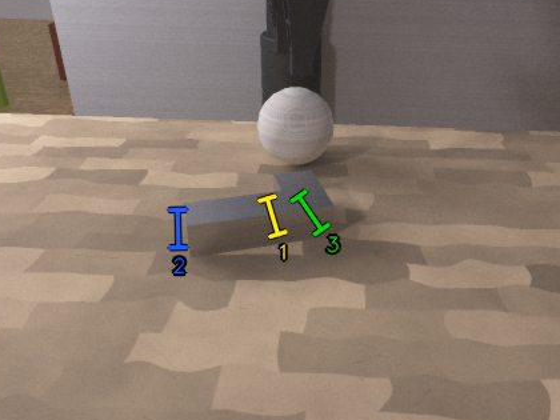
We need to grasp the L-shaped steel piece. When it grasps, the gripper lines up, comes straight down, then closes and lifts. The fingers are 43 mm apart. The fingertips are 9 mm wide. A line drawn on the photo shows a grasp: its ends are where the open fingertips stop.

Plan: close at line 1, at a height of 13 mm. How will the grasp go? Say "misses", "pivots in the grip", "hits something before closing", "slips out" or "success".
success
